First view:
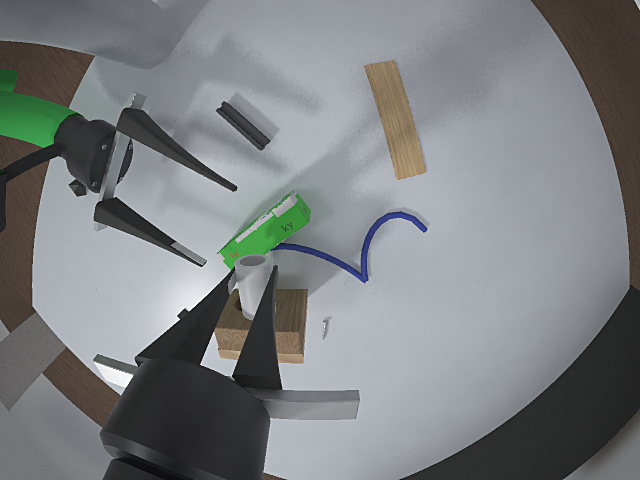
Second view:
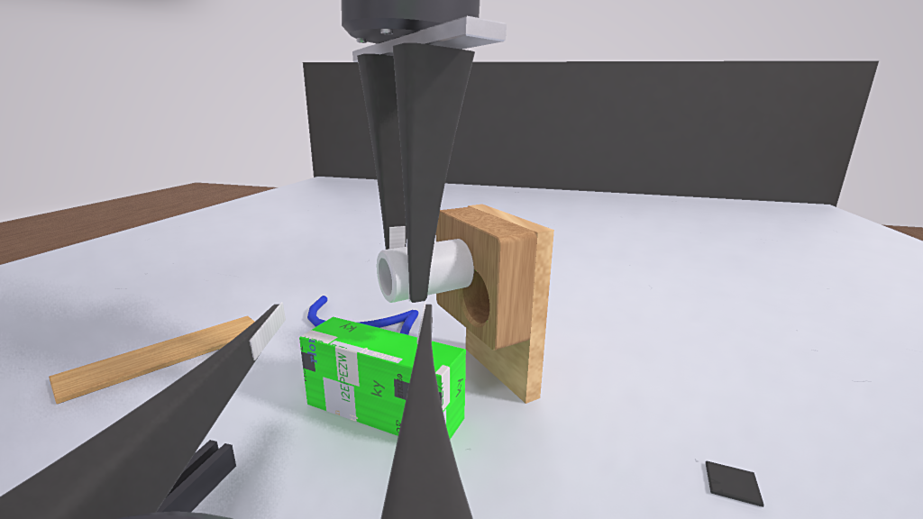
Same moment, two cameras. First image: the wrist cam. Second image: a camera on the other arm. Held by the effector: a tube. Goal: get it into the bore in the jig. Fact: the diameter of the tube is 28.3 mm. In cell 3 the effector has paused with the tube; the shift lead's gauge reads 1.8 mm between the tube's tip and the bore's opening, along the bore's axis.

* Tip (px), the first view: (259, 310)
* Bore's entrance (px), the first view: (251, 301)
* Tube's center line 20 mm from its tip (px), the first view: (256, 290)
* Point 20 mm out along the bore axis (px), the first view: (248, 281)
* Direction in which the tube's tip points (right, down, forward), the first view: [0.01, 0.95, 0.33]
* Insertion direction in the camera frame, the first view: [0.01, 0.95, 0.33]
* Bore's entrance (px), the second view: (473, 297)
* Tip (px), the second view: (460, 263)
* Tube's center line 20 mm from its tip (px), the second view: (429, 268)
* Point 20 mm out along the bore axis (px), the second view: (441, 304)
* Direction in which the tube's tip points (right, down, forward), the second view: [0.86, -0.15, 0.48]
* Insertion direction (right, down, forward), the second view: [0.86, -0.15, 0.48]
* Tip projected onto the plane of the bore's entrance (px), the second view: (463, 262)
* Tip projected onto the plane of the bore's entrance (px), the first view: (259, 312)
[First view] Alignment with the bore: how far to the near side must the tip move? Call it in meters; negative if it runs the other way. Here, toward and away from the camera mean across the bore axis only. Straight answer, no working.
-0.020
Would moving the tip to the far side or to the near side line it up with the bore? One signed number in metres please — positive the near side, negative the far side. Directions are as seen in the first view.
-0.020
